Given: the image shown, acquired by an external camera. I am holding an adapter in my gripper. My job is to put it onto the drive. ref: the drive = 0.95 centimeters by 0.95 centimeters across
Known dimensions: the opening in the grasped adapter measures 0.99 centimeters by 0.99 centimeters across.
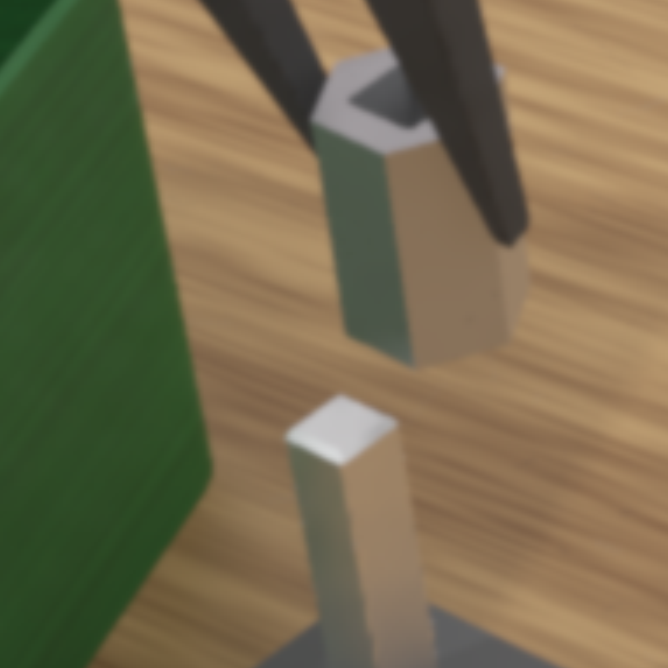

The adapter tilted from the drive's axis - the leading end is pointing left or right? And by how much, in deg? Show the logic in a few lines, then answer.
Leading end at (438, 312)
20 mm back along its center line: (418, 166)
If it were straight, that would be at (414, 162)
The difference has a component of 2.5 px right
At about 9.16 px/mm, that's 2.5 / 9.16 = 0.3 mm
Its upper end leans asin(0.3 / 20) = 1° that way, so its leading end points left
Answer: Left, 1 degree
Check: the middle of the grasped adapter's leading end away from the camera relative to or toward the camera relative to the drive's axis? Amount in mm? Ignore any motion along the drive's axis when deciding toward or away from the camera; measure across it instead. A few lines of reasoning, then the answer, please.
Leading end at (438, 312), drive at (340, 423)
Gap along the axis ≈ 9.6 mm
Pushed straight on, it lands at (449, 381)
Its miss has a component of 22.7 px away from the camera
Scale that way ≈ 5.12 px/mm
Offset = 22.7 / 5.12 = 4.4 mm
Answer: Away, 4.4 mm
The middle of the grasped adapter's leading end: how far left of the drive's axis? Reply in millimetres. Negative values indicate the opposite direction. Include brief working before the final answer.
Leading end at (438, 312), drive at (340, 423)
Gap along the axis ≈ 9.6 mm
Pushed straight on, it lands at (449, 381)
Its miss has a component of 114.5 px right
Scale that way ≈ 8.84 px/mm
Offset = 114.5 / 8.84 = 13.0 mm
Answer: -13.0
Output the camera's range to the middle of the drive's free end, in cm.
50.1 cm
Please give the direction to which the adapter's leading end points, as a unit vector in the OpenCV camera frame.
[0.11, 0.73, 0.67]
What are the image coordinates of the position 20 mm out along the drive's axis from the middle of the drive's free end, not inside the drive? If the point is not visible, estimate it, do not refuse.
(314, 276)
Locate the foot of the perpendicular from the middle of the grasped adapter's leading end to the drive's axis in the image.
(327, 353)
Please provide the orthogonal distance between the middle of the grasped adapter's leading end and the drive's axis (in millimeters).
13.7 mm
